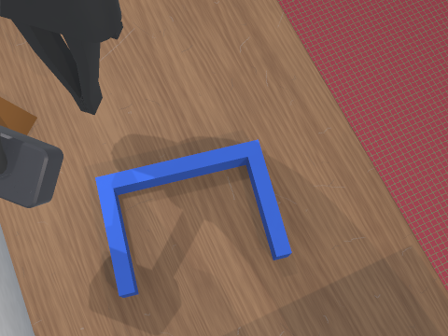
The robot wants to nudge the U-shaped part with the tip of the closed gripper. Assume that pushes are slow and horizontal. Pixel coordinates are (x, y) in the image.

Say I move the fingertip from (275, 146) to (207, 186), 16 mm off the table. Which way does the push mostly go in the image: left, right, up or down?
left

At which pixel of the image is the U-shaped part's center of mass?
(187, 199)

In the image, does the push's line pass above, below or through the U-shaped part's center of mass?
Through it

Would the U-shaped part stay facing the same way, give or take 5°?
Yes
